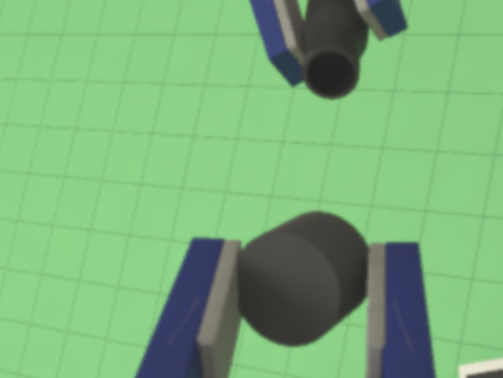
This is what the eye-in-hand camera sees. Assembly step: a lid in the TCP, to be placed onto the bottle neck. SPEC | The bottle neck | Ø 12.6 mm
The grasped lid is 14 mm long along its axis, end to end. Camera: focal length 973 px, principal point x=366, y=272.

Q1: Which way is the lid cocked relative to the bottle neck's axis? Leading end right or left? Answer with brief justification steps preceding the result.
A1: Leading end at x=323, y=264
10 mm back along its center line: x=296, y=282
If it were straight, that would be at x=319, y=303
The difference has a component of 25.2 px left
At about 6.6 px/mm, that's 25.2 / 6.6 = 3.8 mm
Its back end leans asin(3.8 / 10) = 22° that way, so its leading end points right
Answer: right
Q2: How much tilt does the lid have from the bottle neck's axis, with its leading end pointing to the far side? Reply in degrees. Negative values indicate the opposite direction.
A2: 17
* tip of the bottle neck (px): x=330, y=73
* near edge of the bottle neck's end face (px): x=333, y=46
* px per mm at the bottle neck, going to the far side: 4.2
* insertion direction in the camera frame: [0.02, -0.60, 0.80]
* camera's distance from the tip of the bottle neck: 21.6 cm
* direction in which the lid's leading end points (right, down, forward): [0.37, -0.28, 0.89]
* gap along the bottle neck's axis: 69.4 mm
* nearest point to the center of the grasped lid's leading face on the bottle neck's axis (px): x=308, y=261
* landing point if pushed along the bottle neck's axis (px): x=341, y=76
